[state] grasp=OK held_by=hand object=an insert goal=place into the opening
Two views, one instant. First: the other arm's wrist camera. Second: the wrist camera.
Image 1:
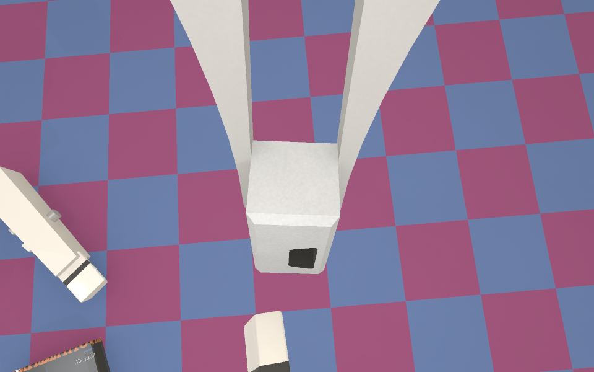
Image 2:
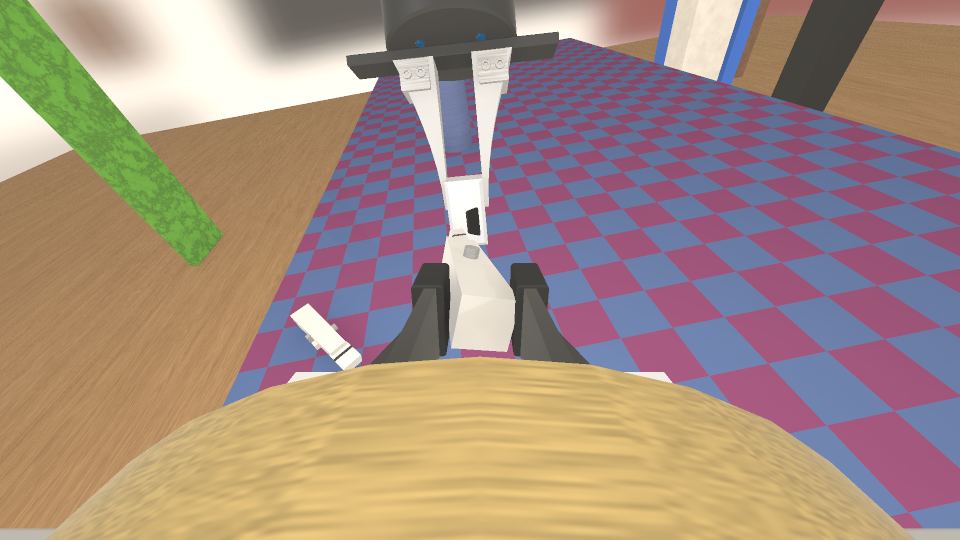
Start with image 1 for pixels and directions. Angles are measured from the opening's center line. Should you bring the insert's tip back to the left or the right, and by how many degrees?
The right, 10°
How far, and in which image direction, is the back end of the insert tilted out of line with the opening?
10° to the right
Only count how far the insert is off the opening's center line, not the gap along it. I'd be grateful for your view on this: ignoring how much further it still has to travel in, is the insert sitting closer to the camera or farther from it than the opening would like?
farther
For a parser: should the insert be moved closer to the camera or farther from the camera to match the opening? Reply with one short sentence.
It should be moved closer to the camera.
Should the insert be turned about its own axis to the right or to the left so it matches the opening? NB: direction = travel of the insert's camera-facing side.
Left
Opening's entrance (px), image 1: (302, 258)
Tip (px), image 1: (261, 319)
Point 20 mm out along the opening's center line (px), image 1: (301, 333)
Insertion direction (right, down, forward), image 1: [0.02, -0.86, 0.50]
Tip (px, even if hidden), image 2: (454, 241)
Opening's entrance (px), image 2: (473, 222)
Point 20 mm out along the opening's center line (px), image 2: (472, 231)
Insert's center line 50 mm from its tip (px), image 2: (467, 275)
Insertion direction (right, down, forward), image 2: [0.00, -0.40, 0.92]
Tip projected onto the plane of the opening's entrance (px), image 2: (456, 233)
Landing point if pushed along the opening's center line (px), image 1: (264, 264)
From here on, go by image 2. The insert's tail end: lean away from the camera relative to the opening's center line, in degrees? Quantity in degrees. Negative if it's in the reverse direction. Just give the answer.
-3
